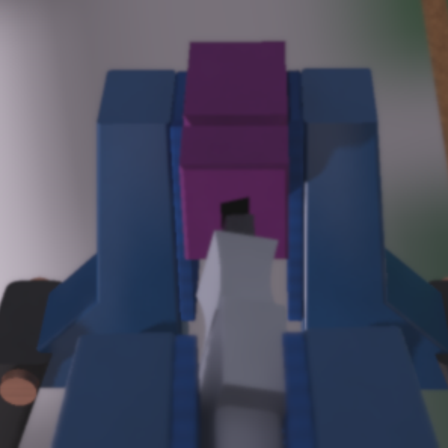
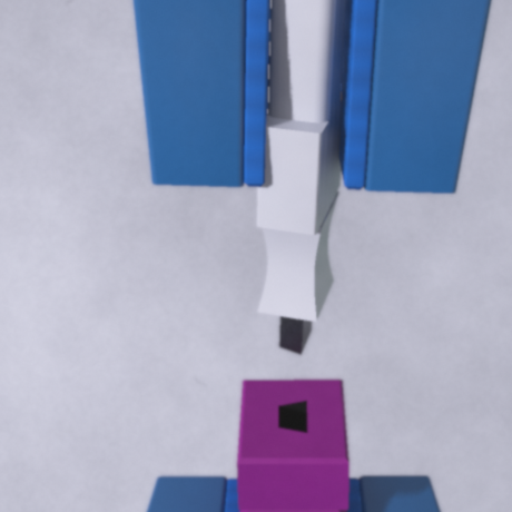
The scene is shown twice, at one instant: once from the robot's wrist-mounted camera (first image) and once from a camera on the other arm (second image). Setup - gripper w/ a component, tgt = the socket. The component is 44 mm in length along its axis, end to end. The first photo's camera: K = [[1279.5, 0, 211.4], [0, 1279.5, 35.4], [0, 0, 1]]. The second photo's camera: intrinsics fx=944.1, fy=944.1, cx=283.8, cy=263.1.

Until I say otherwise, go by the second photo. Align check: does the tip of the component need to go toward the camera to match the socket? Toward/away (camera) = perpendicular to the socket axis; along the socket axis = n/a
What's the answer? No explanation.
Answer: Yes

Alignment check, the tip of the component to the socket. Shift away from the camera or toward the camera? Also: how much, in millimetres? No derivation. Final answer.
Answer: Toward, 4.1 mm

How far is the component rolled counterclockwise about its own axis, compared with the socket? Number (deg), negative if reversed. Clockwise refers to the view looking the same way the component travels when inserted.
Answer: -14

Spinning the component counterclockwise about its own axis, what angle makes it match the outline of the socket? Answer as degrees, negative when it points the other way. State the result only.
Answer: +14

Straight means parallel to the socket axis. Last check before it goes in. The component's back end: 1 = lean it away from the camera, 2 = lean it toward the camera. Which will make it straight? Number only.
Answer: 2

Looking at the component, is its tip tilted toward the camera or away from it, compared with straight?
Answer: toward

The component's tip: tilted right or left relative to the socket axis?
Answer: Left

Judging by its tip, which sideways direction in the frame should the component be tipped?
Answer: Right
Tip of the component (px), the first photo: (235, 229)
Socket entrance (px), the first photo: (235, 215)
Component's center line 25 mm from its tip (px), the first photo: (241, 435)
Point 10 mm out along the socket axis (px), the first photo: (233, 286)
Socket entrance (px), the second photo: (292, 416)
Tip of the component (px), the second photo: (294, 341)
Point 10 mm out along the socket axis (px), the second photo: (292, 336)
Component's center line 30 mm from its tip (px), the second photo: (307, 56)
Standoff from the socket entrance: 6.5 mm
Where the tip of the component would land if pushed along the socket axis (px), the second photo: (294, 391)
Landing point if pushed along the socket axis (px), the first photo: (236, 185)

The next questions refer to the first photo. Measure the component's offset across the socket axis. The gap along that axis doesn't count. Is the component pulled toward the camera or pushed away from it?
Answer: pulled

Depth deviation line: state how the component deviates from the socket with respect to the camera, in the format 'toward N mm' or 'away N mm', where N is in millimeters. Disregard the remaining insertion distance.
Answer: toward 4.1 mm
